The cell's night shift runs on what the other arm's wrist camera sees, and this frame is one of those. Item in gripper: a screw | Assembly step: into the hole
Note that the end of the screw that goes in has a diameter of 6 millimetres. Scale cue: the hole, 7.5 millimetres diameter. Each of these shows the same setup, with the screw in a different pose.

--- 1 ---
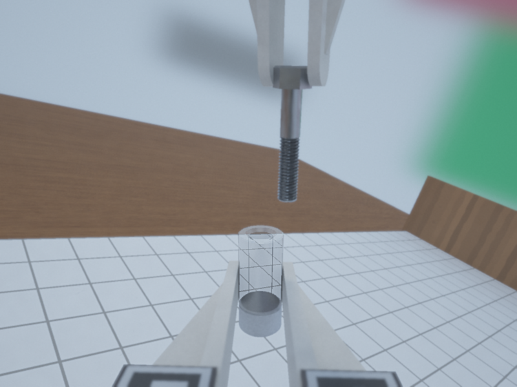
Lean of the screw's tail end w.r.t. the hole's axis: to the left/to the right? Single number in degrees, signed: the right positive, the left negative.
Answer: 0.6

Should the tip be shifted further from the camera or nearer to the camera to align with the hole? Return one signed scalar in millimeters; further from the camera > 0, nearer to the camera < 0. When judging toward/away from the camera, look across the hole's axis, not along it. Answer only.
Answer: -2.4

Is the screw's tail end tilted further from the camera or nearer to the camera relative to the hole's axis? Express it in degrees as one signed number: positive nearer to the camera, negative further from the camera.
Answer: 3.5

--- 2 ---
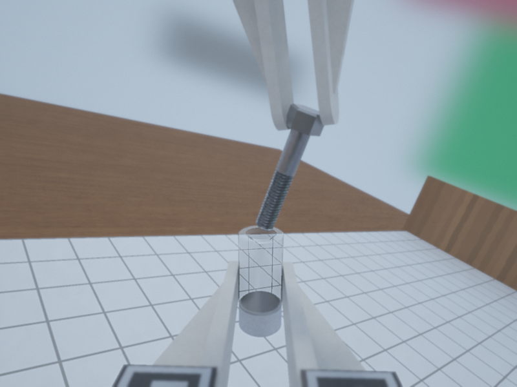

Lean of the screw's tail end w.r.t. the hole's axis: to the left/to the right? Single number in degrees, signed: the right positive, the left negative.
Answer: 18.4

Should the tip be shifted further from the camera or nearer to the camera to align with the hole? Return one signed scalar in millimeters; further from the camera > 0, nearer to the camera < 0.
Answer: -3.5

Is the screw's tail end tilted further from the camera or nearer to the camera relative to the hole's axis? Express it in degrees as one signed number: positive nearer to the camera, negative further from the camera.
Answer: 7.2

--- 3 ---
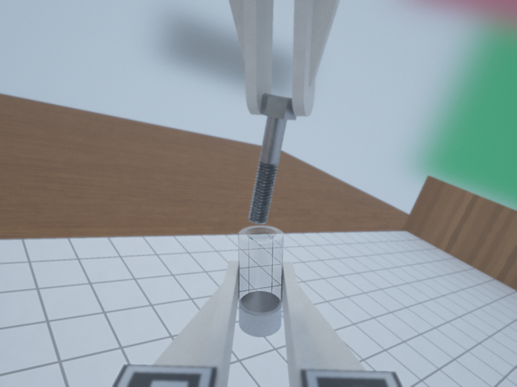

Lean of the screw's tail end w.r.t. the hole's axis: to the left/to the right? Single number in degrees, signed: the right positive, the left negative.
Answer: 9.8

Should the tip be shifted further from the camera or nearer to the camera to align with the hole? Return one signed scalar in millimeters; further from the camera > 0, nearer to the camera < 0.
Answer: -3.1

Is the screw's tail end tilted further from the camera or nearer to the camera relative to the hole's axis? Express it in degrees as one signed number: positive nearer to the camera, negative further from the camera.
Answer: 1.2

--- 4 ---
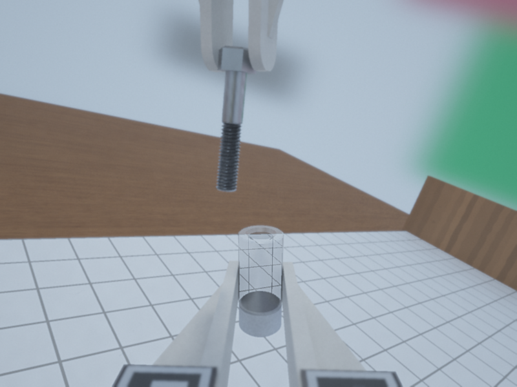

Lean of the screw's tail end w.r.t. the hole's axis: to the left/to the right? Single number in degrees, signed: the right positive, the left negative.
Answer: 5.7

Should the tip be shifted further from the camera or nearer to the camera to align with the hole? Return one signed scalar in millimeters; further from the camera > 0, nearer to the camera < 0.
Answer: 2.0

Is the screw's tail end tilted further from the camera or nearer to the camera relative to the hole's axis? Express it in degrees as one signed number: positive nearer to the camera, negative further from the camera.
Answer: -1.6

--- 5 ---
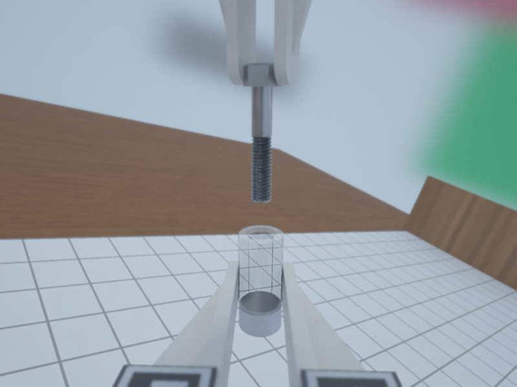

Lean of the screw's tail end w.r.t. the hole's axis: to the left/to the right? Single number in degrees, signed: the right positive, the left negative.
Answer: 0.0

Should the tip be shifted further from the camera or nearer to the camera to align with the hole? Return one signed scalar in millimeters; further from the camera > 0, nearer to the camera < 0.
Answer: 0.0

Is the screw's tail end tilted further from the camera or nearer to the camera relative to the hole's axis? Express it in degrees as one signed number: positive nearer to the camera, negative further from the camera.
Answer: 0.0

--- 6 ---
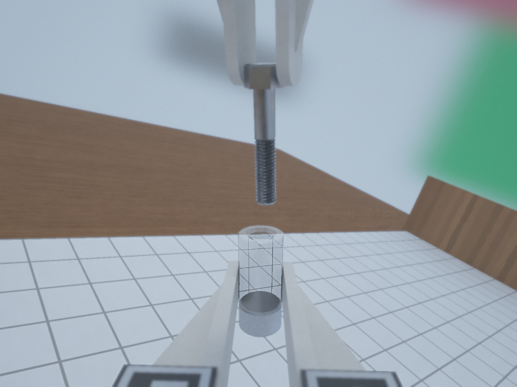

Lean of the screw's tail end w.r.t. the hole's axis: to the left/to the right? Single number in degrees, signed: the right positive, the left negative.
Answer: -1.6

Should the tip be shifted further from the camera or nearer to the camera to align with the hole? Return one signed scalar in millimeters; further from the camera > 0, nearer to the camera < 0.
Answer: 1.5

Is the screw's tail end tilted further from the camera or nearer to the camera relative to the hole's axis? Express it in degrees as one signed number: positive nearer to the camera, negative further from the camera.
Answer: 5.9

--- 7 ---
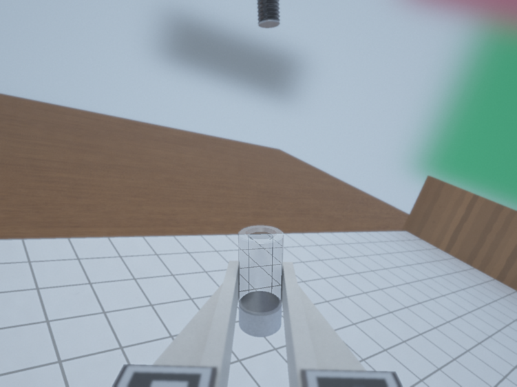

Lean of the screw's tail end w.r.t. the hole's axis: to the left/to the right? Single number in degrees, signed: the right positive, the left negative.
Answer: -2.9

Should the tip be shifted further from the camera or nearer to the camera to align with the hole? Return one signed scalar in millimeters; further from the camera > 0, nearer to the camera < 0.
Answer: -0.6

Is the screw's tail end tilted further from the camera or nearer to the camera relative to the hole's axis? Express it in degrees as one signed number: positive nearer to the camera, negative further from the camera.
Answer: -8.0

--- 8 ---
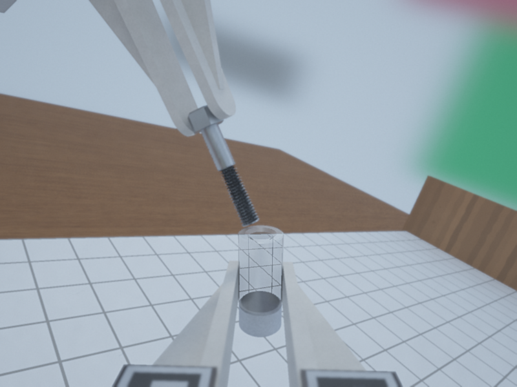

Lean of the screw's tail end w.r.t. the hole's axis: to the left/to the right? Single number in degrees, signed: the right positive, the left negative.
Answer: -23.5

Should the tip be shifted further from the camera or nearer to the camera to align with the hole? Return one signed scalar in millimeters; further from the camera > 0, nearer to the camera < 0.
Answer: -4.3

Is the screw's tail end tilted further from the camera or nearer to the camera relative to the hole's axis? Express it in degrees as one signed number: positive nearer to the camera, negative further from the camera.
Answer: -9.7
